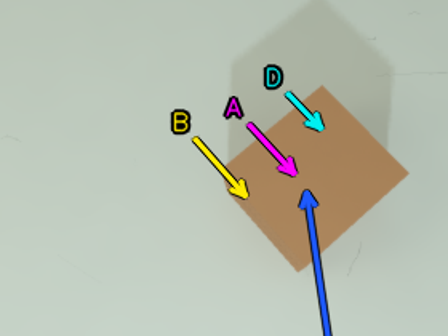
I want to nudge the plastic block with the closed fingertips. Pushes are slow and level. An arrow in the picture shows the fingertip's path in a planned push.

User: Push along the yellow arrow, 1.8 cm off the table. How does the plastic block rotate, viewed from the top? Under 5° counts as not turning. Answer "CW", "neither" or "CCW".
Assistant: CCW
